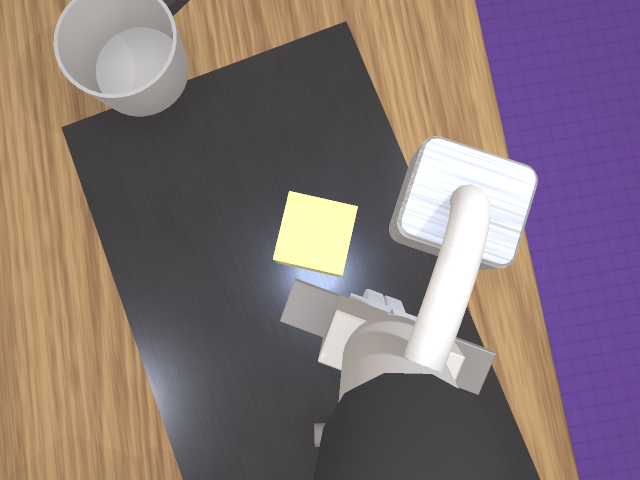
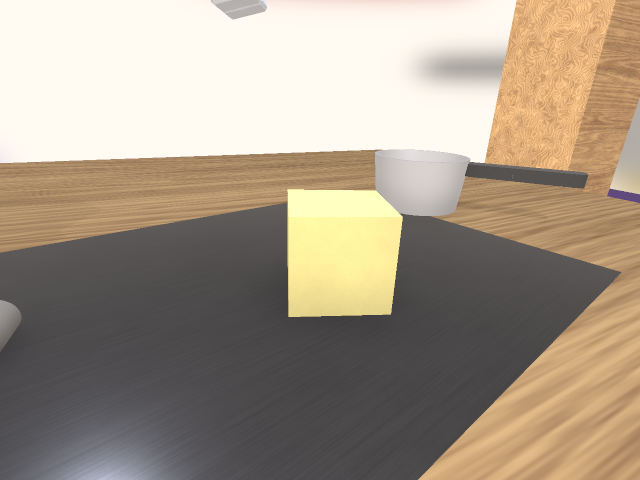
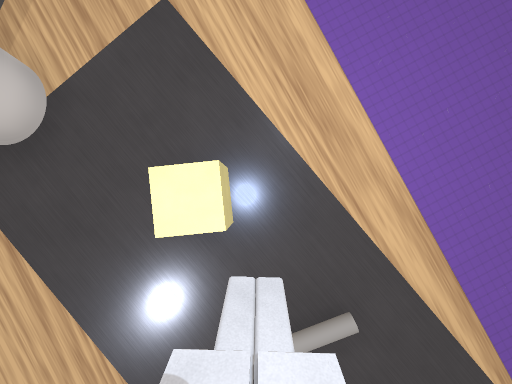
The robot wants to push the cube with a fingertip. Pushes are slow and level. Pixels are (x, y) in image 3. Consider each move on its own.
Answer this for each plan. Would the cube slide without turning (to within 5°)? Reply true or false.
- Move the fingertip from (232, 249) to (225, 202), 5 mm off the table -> false
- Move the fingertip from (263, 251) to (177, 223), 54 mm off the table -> false
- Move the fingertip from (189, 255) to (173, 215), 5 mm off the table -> false
